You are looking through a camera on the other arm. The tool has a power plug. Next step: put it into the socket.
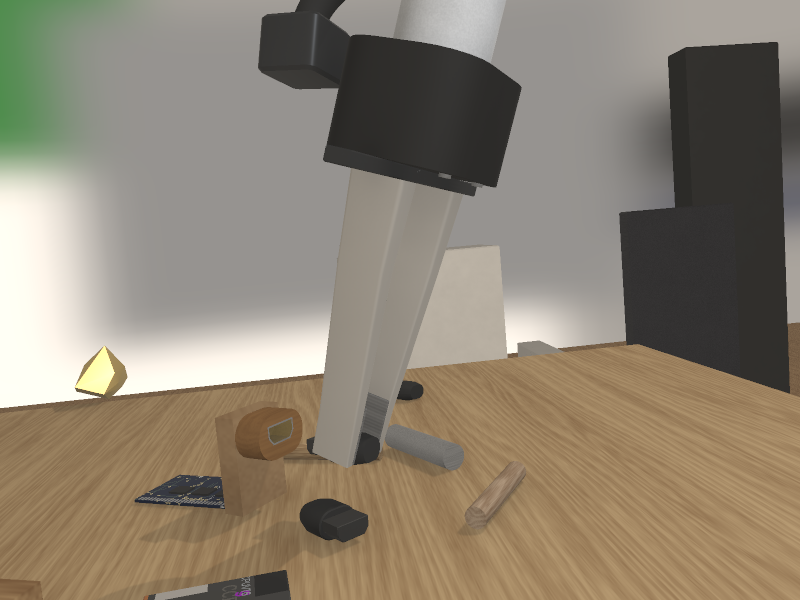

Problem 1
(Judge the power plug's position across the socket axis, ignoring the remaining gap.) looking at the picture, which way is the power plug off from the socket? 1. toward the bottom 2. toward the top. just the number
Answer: 1
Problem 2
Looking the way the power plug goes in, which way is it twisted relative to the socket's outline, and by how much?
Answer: Clockwise, 5°
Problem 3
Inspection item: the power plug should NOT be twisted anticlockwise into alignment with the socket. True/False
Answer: False
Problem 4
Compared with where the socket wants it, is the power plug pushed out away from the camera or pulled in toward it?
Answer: Pushed out
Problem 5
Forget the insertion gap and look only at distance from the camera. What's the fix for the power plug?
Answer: Move it toward the camera.
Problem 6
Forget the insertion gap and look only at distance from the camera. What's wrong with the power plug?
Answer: Too far from the camera.
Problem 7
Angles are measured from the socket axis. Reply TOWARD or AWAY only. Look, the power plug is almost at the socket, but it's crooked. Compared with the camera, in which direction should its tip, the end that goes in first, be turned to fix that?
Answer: AWAY
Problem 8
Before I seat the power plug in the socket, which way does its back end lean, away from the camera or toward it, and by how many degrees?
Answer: Away from the camera, by 3 degrees.
